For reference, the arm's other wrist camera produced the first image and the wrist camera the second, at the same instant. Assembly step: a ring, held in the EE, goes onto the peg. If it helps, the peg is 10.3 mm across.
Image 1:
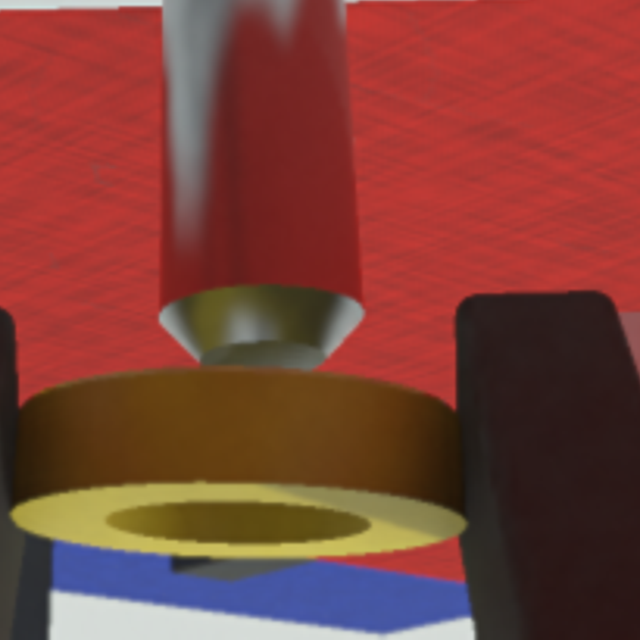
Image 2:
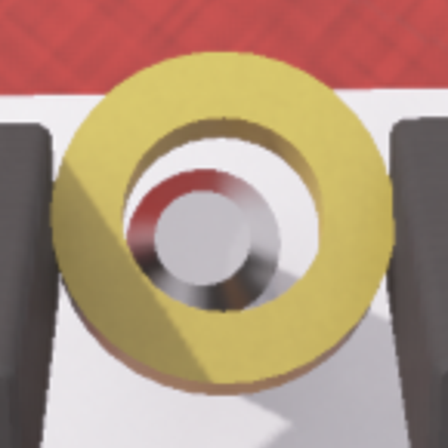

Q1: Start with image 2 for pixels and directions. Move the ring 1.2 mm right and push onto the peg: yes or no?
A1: No. That move goes the wrong way. Swing the ring's rear end 2.0° left and 2.8° toward the bottom of the picture, pivoting on its leading end. Shift the ring 1.2 mm left. Then guide it straight on.
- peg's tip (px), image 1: (262, 359)
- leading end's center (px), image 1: (239, 415)
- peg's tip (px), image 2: (202, 237)
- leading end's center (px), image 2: (221, 231)
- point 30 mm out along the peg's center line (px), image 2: (196, 125)
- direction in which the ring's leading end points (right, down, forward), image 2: [-0.04, 0.33, 0.94]
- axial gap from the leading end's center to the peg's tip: 2.6 mm
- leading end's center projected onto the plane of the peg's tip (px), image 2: (221, 239)
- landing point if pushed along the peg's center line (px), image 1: (238, 359)
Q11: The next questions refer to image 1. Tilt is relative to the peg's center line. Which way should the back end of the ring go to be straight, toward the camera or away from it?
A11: Toward the camera, by 2.8°.
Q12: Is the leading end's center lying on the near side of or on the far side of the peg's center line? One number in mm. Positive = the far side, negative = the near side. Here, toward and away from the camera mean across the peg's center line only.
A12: -0.1
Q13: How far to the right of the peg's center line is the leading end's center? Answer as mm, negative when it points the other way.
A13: -1.2
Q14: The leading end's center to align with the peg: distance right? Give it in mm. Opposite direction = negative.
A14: 1.2
